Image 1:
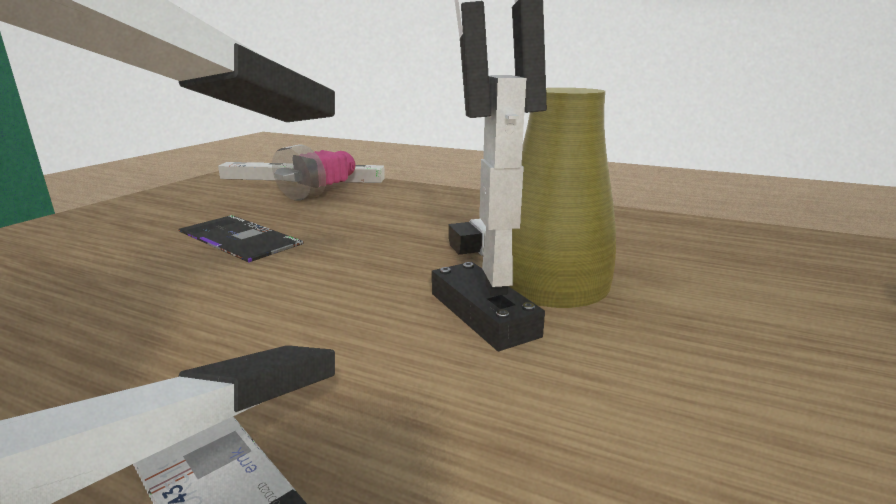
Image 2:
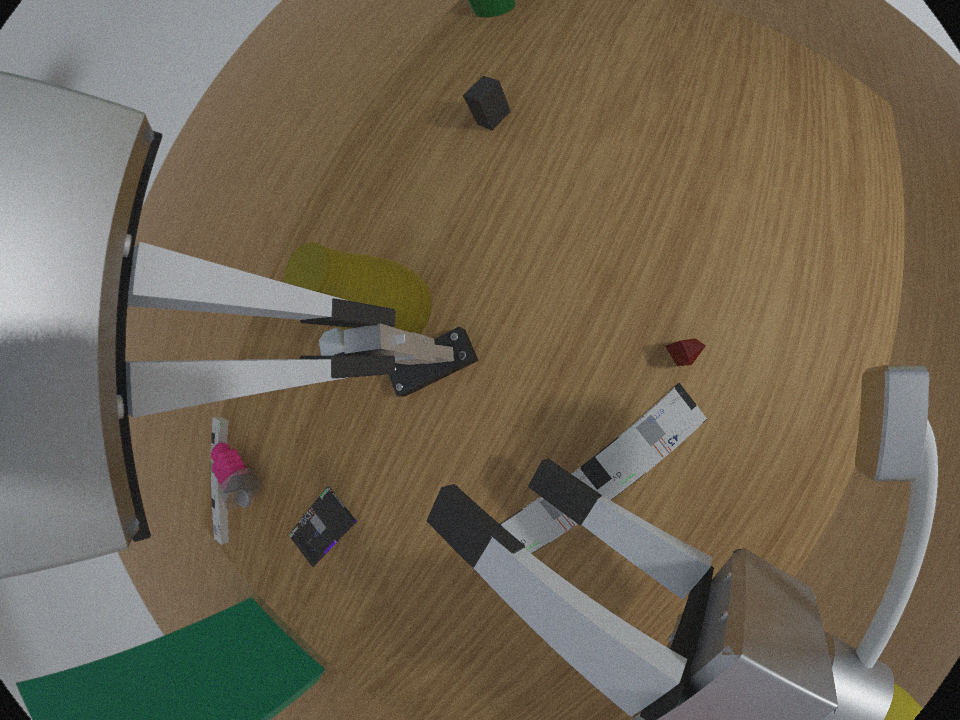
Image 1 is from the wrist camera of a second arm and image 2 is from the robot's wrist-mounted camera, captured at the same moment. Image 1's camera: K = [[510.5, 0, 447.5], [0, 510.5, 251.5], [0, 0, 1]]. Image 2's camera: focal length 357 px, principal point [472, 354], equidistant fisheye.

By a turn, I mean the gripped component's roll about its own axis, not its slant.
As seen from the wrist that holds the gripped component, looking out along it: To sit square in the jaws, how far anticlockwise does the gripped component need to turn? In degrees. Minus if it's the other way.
-6
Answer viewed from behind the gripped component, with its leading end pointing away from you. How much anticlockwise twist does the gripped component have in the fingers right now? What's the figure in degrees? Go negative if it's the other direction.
6
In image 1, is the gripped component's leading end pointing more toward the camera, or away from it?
Away
